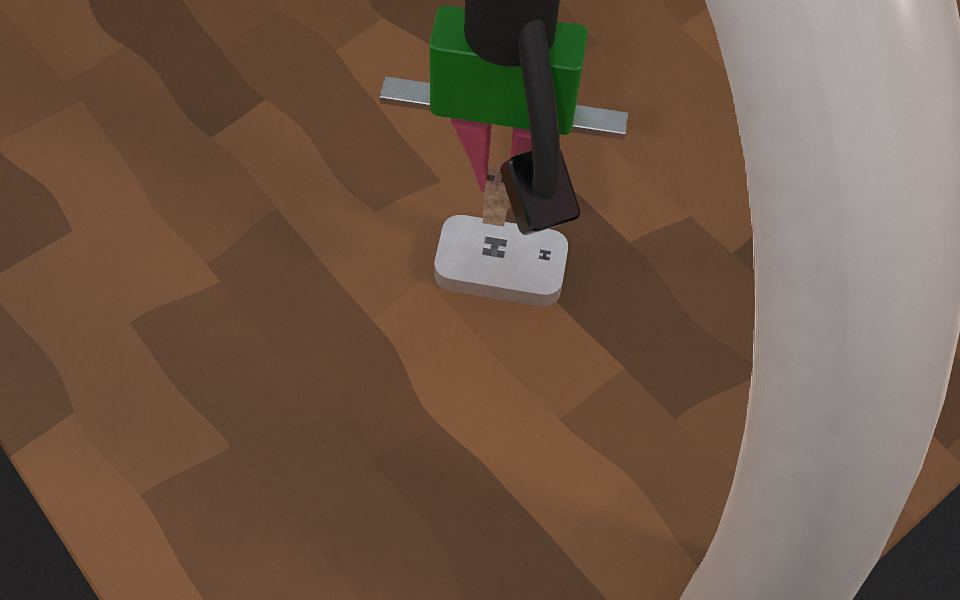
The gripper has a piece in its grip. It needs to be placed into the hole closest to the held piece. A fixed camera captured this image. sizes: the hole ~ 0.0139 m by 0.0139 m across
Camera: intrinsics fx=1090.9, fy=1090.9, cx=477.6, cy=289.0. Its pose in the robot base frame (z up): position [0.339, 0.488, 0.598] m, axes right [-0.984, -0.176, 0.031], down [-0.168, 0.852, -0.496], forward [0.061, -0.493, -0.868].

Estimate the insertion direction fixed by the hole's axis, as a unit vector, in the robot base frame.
[0.00, 0.00, -1.00]
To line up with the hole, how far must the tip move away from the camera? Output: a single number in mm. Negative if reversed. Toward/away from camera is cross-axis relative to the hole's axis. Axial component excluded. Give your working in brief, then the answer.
Tip at (495, 215), hole at (494, 246)
Gap along the axis ≈ 25.9 mm
Pushed straight in, it lands at (493, 238)
Its miss has a component of 7.9 px further from the camera
Scale that way ≈ 1.34 px/mm
Offset = 7.9 / 1.34 = 5.9 mm
=> -5.9
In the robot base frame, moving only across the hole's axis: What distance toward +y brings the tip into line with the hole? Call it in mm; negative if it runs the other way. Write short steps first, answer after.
Move to the right ≈ 1.3 mm, along [-0.99, -0.10, 0.00]
Move further from the camera ≈ -5.9 mm, along [0.10, -0.99, 0.00]
y: 1.3 × -0.1 + -5.9 × -0.99 = 5.7 mm
=> 5.7
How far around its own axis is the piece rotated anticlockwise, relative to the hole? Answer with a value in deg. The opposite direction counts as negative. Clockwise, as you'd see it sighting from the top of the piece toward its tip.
1
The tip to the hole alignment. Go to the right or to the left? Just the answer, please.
Right
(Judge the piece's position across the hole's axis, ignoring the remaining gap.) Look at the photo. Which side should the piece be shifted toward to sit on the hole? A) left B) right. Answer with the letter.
B
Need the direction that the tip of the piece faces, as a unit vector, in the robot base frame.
[0.00, 0.00, -1.00]
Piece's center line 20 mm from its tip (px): (496, 197)
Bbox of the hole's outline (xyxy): [482, 235, 506, 257]
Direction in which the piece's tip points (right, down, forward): [-0.03, 0.50, 0.87]
